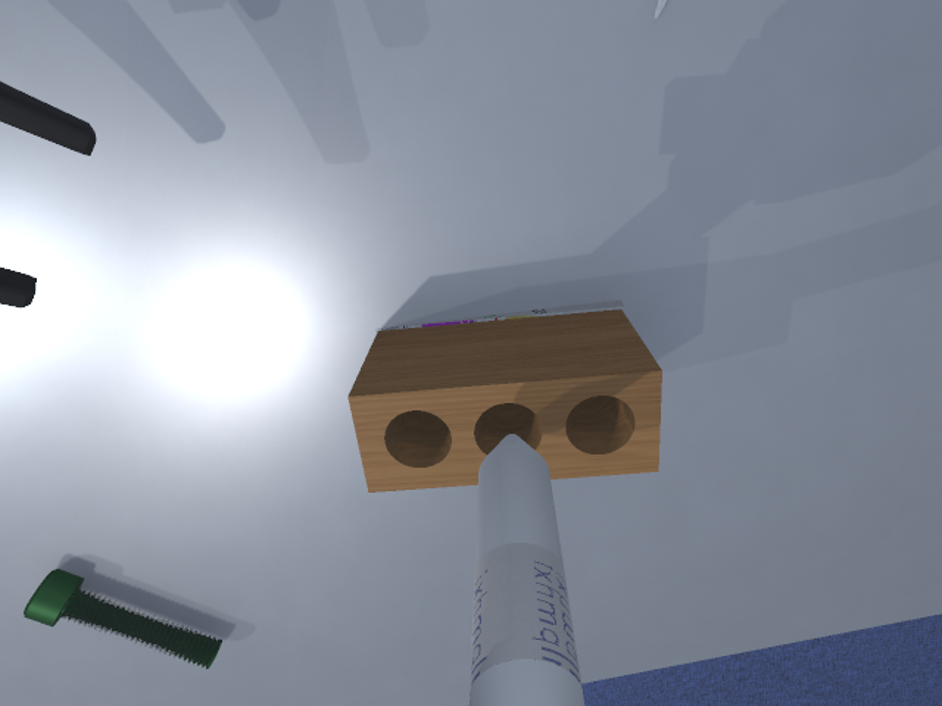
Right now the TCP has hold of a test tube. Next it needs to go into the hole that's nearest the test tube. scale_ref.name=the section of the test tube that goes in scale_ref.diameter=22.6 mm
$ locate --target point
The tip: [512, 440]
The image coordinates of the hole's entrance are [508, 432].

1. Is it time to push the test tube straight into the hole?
Not yet. Move the test tube 1.1 mm to the left and 1.3 mm further from the camera. Then slide it straight in.
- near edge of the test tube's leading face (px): [511, 433]
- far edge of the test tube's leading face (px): [512, 447]
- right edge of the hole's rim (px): [542, 430]
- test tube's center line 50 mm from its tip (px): [517, 542]
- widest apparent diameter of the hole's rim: 68 px
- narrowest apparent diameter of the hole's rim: 58 px
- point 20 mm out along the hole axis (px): [510, 465]

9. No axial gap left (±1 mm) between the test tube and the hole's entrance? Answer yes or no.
no
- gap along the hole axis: 7.2 mm
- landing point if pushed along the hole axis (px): [511, 429]
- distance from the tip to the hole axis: 1.7 mm
